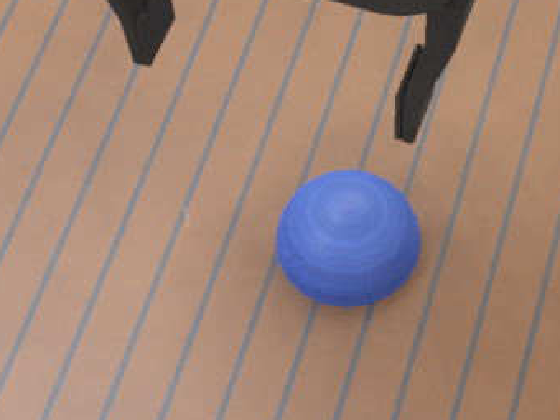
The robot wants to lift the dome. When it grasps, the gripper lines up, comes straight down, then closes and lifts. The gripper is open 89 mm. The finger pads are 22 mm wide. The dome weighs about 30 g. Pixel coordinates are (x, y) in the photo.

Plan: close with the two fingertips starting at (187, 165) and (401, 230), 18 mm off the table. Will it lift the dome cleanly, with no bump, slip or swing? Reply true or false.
false
